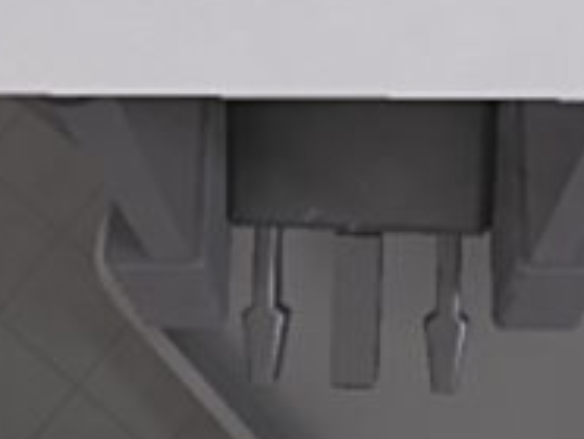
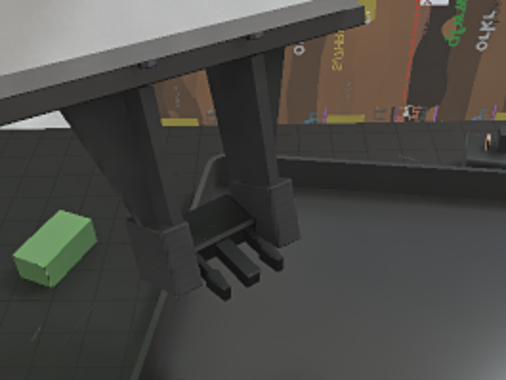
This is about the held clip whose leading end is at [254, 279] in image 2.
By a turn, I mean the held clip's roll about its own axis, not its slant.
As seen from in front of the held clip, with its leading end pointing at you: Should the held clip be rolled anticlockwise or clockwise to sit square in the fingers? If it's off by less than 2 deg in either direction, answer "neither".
Clockwise
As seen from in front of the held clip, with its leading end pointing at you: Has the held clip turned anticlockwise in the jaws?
Yes
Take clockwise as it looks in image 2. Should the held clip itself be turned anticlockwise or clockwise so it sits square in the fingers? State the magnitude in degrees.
Clockwise, 6 deg
